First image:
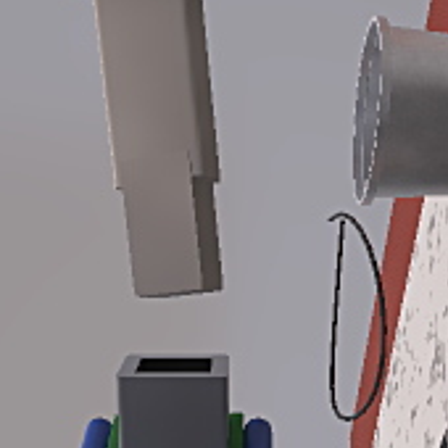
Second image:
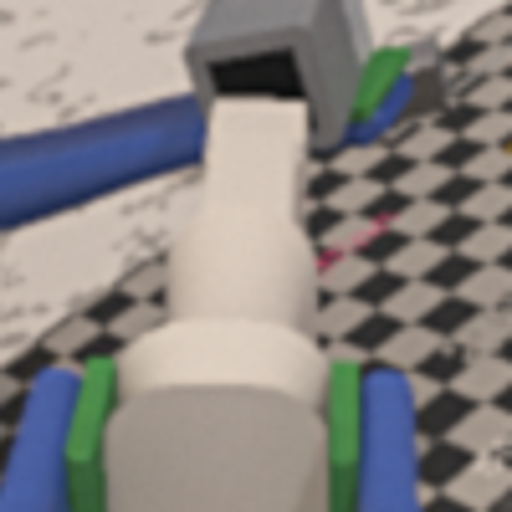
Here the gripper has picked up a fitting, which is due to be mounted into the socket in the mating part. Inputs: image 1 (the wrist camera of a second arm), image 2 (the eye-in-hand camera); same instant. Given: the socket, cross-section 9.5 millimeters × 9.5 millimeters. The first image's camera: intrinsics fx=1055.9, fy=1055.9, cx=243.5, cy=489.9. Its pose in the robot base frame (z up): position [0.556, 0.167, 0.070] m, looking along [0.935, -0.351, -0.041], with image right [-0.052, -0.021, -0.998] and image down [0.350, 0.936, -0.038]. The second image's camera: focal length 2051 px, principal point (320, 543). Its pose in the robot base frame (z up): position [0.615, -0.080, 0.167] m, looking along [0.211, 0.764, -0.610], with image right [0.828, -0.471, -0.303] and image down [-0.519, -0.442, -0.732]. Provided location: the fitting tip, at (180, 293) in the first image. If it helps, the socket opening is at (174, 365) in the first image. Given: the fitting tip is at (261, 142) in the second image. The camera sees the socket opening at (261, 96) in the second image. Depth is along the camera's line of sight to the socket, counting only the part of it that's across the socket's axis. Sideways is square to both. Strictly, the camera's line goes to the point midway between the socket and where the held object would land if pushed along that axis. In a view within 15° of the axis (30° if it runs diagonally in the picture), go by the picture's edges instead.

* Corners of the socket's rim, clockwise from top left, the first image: (141, 357), (212, 357), (210, 373), (134, 373)
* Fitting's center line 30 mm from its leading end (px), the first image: (153, 48)
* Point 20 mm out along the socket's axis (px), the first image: (171, 204)
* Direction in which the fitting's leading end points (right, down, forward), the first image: [0.10, 0.99, 0.13]
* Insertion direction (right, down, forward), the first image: [0.00, 0.95, 0.32]
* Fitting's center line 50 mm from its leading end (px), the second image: (235, 368)
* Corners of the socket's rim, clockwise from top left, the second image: (204, 62), (292, 46), (318, 129), (232, 144)
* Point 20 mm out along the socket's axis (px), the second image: (221, 194)
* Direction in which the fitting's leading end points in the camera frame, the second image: [0.02, -0.52, 0.85]
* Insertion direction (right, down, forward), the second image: [0.17, -0.63, 0.75]
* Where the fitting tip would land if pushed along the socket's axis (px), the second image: (278, 100)
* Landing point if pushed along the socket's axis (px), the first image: (181, 362)
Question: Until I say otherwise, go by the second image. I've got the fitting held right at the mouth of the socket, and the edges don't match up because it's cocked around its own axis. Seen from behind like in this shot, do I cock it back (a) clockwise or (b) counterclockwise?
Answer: b
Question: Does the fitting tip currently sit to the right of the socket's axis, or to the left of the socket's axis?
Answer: Right
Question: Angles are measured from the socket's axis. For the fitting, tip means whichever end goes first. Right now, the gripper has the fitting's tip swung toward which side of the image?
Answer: Left
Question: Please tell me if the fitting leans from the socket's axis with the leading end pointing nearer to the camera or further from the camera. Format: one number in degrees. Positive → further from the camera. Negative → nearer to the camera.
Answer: 11
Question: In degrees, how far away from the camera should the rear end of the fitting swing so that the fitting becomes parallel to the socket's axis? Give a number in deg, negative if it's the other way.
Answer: 11
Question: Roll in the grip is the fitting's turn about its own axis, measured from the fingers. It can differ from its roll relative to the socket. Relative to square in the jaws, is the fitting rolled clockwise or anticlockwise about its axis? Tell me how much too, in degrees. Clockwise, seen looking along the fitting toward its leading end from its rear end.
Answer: 0°
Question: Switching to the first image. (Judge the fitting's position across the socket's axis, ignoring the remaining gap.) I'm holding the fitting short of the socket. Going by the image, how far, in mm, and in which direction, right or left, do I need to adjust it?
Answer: 0.9 mm, left
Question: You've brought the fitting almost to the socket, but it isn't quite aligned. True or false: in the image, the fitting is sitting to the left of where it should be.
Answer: False
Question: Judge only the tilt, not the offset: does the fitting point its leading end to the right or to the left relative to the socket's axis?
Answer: Right
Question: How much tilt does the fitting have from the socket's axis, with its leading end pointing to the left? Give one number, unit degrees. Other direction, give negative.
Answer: -5
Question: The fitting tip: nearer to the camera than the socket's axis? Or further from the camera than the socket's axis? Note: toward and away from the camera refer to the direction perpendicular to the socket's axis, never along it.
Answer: Further
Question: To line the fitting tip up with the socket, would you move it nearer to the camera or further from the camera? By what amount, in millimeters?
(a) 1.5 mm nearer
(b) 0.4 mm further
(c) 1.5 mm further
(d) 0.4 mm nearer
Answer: a
